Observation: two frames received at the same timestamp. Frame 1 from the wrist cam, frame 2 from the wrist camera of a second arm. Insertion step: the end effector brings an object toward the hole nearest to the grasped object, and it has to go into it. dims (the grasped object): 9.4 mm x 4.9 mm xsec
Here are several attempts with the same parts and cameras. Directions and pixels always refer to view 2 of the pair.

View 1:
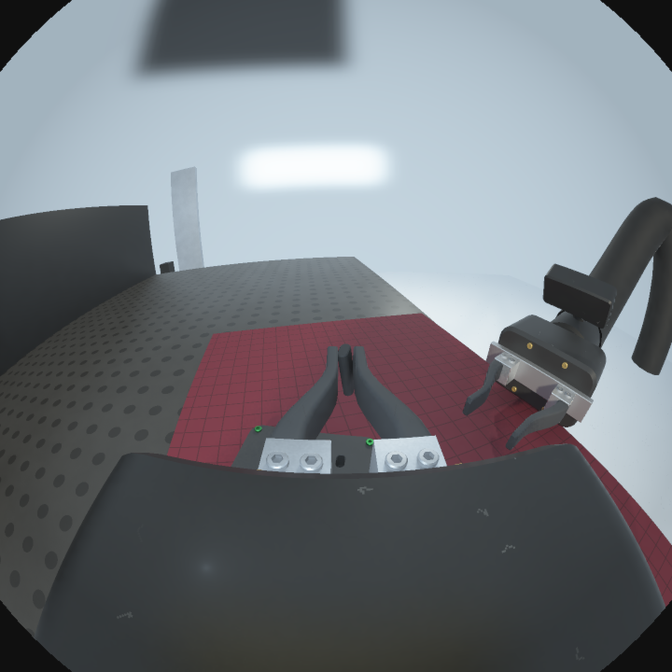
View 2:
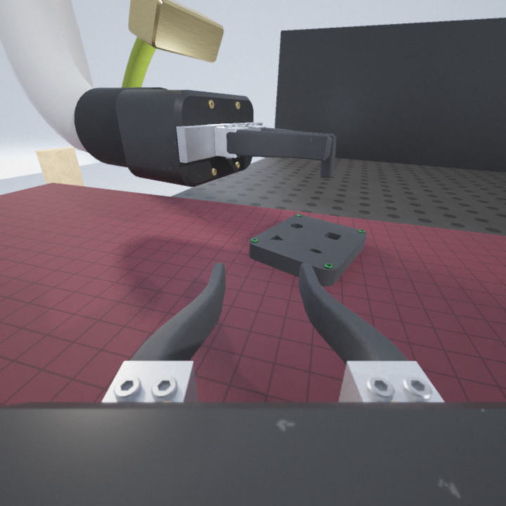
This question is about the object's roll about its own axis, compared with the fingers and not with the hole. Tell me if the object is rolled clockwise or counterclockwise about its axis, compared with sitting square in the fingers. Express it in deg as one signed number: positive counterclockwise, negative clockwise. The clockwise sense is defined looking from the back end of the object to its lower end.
-17.1
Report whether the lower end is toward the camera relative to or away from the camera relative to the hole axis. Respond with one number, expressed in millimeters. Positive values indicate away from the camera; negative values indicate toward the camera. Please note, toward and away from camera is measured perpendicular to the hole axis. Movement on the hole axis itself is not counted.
-5
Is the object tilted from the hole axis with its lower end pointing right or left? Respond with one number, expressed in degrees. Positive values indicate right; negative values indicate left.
6.8
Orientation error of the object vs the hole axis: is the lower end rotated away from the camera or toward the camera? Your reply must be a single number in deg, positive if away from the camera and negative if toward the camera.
-8.6
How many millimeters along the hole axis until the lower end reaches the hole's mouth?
56 mm

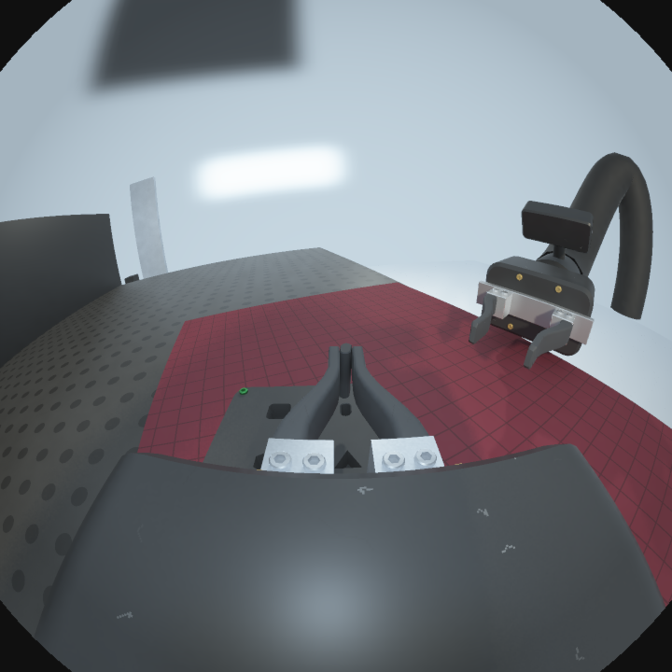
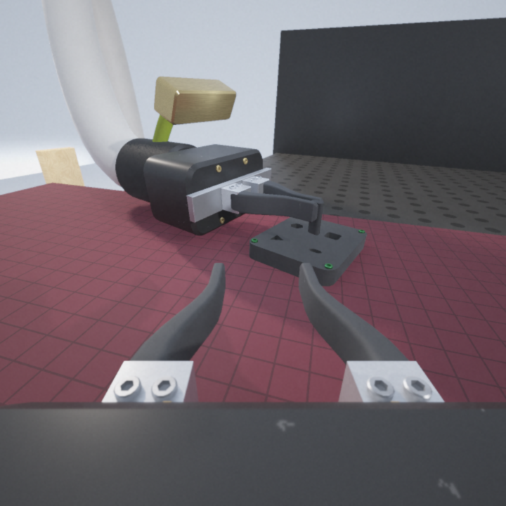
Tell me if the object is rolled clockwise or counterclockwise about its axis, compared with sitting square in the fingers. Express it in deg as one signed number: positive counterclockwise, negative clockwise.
-8.8
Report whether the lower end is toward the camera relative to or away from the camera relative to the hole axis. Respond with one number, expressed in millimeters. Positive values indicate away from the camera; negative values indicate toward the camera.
1
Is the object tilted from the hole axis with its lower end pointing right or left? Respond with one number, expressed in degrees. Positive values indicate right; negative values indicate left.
1.4
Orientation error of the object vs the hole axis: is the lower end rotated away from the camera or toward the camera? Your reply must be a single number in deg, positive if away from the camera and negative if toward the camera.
3.2
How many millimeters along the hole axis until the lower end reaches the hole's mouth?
14 mm

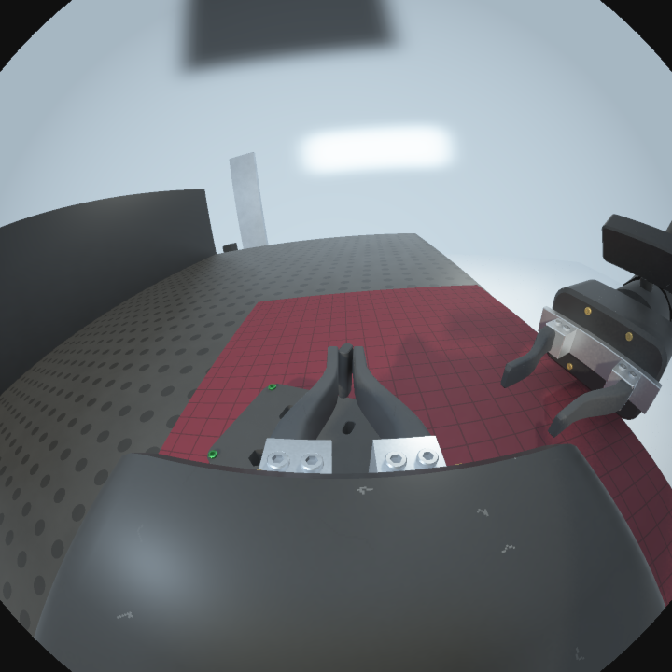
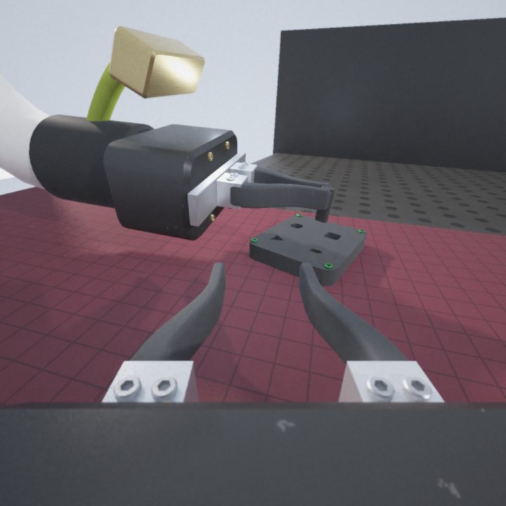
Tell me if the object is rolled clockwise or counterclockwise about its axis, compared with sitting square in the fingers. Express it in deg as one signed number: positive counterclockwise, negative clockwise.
-21.9
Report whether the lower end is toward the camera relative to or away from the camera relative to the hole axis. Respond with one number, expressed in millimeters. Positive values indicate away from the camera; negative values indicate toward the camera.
0
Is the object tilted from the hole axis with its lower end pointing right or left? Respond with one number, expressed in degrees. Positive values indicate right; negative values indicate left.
-3.0
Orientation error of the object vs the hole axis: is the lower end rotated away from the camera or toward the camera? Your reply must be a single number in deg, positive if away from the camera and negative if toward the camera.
5.8
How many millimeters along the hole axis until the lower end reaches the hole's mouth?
25 mm

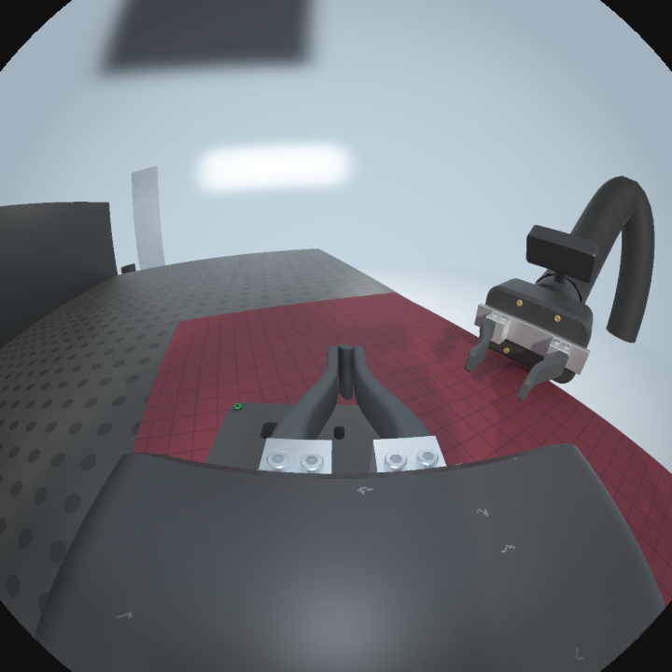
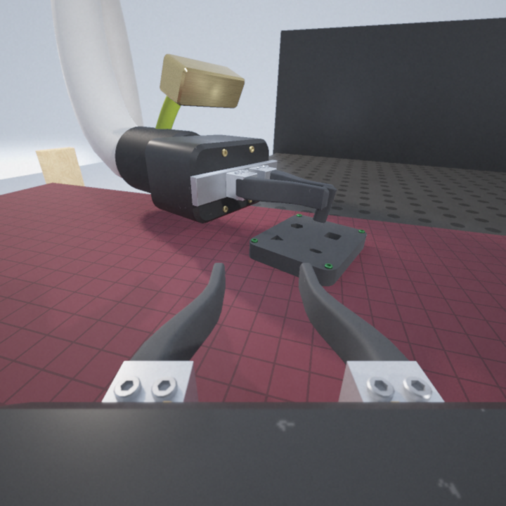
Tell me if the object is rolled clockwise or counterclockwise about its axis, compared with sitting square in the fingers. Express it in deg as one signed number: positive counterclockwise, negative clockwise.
21.5
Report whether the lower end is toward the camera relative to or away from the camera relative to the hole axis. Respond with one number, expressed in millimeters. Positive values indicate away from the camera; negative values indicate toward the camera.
-3
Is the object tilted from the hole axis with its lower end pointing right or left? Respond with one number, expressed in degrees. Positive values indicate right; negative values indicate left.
-8.3
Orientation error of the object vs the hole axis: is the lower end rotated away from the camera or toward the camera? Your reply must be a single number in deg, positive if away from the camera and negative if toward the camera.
1.4
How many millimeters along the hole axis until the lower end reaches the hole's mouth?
25 mm

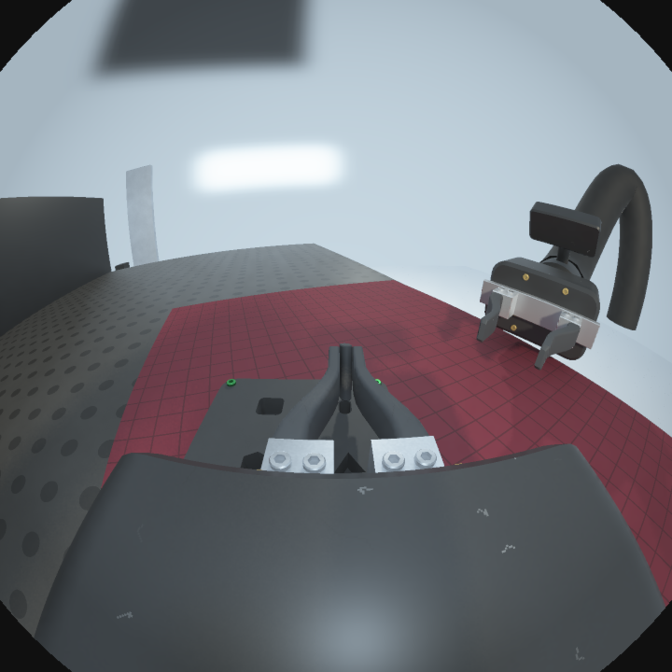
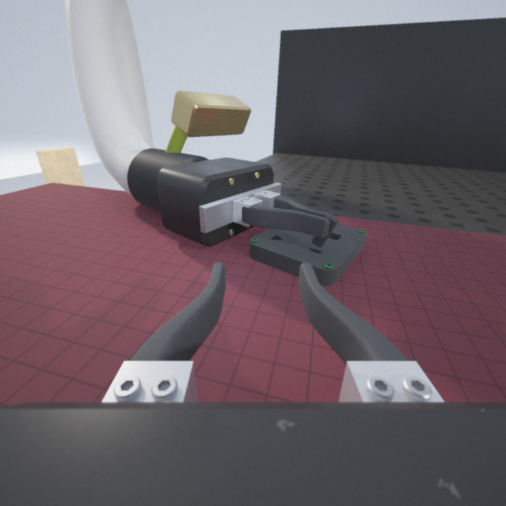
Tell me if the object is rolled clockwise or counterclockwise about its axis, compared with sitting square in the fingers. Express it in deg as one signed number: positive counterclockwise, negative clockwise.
9.4
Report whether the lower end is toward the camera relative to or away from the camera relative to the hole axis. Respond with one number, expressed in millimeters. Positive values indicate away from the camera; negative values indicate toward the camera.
0
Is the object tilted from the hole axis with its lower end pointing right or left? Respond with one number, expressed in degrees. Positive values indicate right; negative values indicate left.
-18.3
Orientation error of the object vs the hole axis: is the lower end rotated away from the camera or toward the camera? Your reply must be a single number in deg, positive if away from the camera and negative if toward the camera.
7.8
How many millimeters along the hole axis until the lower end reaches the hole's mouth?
5 mm

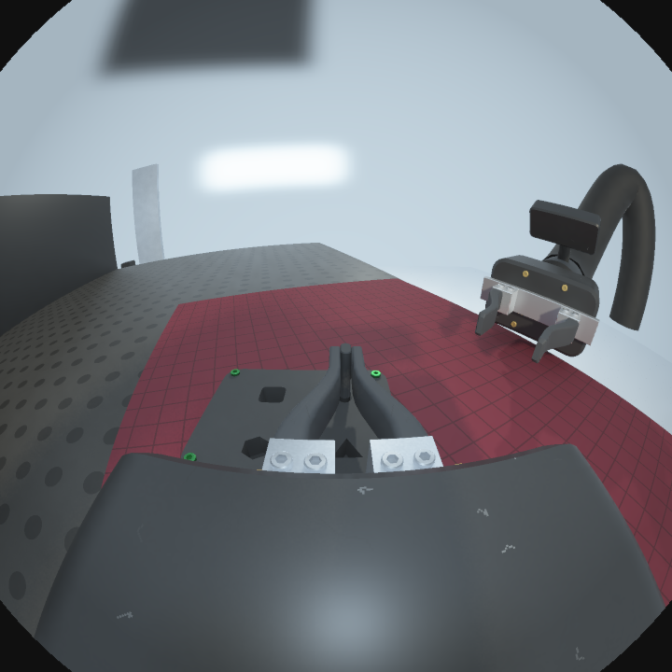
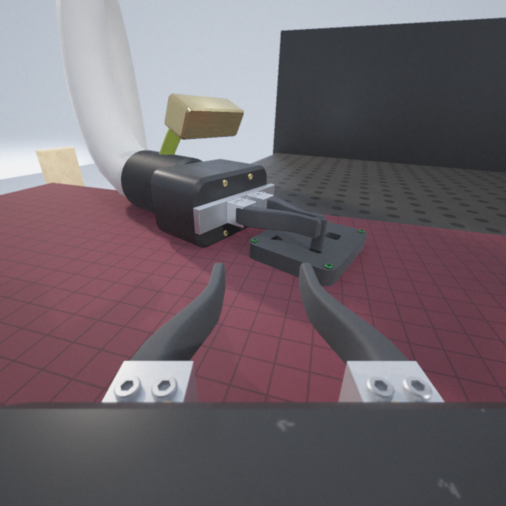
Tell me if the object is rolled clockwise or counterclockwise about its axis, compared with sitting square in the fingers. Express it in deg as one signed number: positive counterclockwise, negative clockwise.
0.0
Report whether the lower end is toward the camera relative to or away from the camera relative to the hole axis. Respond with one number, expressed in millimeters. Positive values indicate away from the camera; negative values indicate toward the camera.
0
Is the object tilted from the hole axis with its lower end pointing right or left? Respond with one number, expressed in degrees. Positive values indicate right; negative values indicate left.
0.0
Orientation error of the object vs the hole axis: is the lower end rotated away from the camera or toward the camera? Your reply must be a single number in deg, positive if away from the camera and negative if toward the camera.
0.0
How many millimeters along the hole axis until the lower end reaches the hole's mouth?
2 mm
